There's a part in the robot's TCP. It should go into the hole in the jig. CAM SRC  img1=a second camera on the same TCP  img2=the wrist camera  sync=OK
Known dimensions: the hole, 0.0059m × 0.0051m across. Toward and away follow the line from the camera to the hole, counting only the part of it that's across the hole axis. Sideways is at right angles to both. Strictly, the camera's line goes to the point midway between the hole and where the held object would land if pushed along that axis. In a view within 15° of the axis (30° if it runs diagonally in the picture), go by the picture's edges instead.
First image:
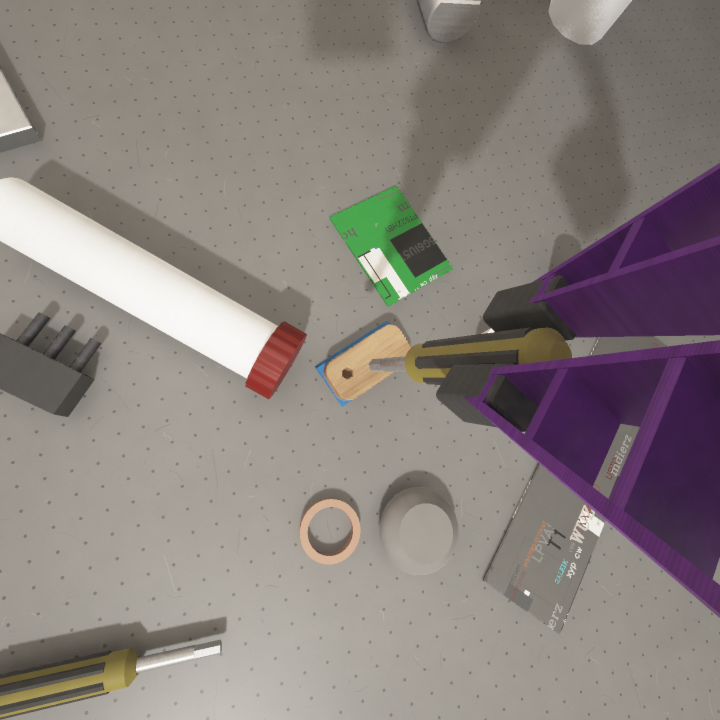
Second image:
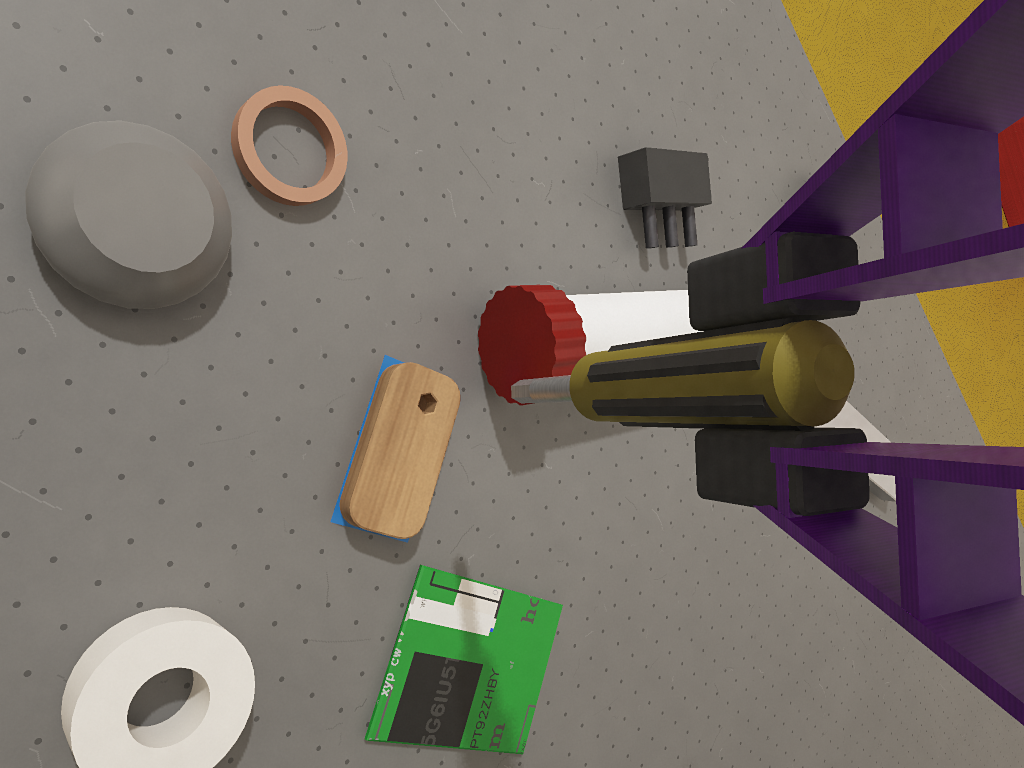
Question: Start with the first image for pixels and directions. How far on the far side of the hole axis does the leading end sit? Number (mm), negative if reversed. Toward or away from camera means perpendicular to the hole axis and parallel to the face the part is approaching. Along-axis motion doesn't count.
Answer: -1.4
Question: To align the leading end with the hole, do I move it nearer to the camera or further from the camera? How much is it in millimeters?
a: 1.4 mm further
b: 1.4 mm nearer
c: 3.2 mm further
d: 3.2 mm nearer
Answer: a
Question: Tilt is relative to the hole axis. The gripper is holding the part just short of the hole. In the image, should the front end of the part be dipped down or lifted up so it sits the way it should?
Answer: down
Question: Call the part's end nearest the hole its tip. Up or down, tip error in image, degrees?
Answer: Up 8°
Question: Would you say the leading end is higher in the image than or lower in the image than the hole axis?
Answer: Lower
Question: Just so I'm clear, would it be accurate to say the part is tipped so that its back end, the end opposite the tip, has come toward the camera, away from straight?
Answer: No
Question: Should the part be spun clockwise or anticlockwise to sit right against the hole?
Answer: clockwise
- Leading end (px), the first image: [374, 365]
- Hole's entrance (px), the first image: [347, 373]
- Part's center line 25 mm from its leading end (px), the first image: [407, 363]
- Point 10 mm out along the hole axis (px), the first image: [353, 370]
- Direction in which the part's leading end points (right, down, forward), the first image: [-0.41, 0.03, 0.91]
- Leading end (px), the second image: [519, 391]
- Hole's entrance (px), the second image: [428, 403]
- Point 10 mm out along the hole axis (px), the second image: [445, 403]
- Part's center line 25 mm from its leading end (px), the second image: [575, 388]
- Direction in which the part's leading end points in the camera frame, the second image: [-0.41, 0.03, 0.91]
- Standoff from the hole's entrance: 44.4 mm
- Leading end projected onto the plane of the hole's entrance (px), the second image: [427, 397]
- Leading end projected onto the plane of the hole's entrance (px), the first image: [345, 376]
